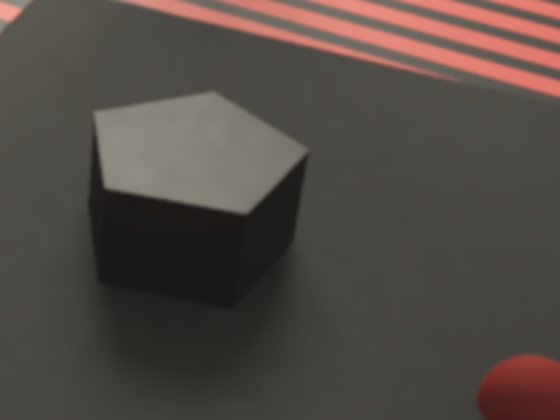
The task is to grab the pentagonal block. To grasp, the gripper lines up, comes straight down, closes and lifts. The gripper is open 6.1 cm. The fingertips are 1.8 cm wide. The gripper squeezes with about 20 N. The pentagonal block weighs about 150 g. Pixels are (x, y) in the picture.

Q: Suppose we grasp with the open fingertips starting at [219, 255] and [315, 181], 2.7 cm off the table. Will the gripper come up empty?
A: No.
